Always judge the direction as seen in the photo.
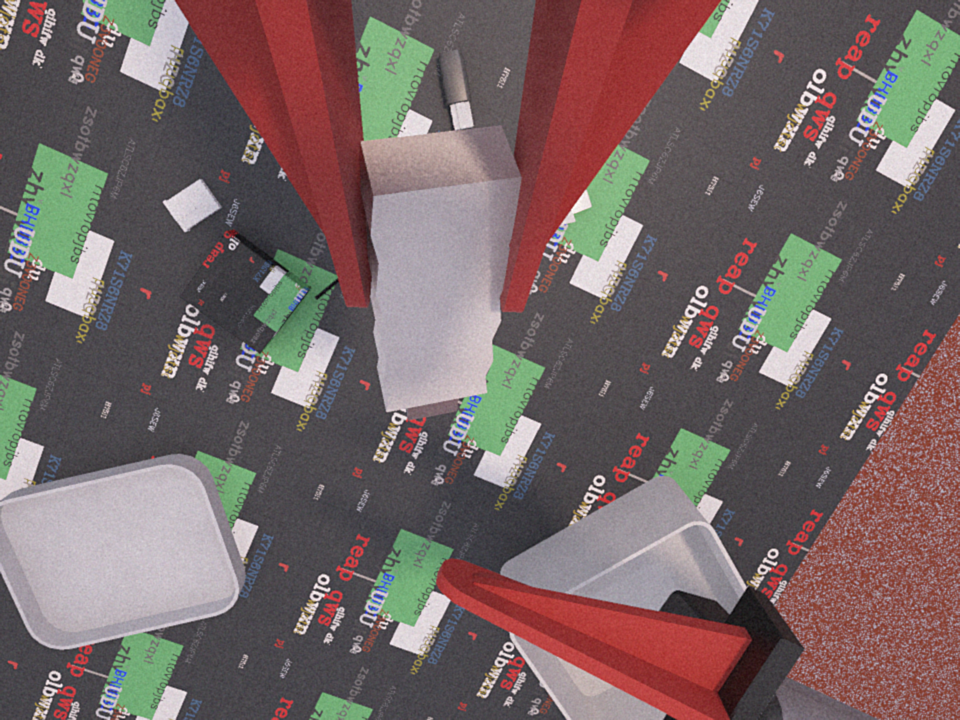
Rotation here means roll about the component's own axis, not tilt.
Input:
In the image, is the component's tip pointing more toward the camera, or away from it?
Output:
away
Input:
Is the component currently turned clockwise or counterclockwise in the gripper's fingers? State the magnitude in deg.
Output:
counterclockwise, 14°
